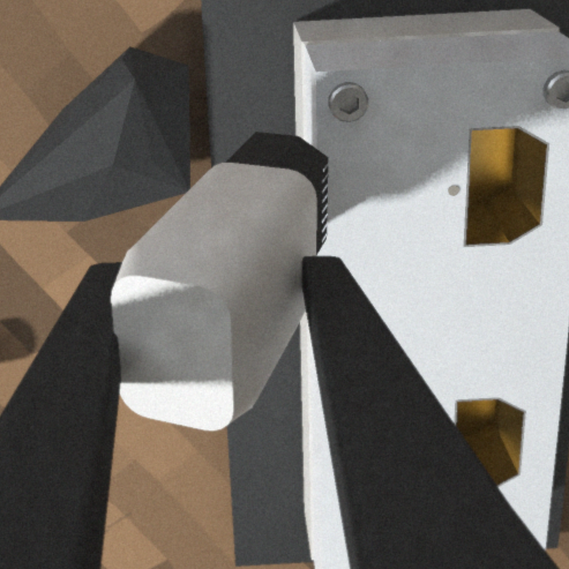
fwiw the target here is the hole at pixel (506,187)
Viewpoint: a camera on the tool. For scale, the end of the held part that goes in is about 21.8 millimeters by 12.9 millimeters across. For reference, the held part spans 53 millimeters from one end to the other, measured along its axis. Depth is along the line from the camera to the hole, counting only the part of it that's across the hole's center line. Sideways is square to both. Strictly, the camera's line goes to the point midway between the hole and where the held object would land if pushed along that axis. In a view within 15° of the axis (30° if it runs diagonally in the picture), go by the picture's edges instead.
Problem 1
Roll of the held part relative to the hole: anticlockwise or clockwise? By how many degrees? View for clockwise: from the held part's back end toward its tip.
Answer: Clockwise, 2 degrees

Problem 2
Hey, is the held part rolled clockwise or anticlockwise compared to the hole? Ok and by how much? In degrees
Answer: Clockwise, 2 degrees

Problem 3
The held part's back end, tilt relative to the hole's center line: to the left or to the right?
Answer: Left

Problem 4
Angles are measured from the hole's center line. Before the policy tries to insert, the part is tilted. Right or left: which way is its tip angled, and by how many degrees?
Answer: Right, 19 degrees

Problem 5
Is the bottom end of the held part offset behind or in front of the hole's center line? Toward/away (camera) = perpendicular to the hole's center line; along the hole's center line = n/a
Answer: In front

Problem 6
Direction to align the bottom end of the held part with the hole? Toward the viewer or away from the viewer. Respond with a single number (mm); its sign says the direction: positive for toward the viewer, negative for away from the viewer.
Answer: -20.3

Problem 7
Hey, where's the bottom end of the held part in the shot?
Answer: (291, 193)

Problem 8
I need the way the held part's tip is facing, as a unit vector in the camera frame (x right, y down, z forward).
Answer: [0.34, -0.37, 0.86]

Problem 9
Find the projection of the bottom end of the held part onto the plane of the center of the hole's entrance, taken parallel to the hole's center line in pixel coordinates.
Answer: (288, 180)
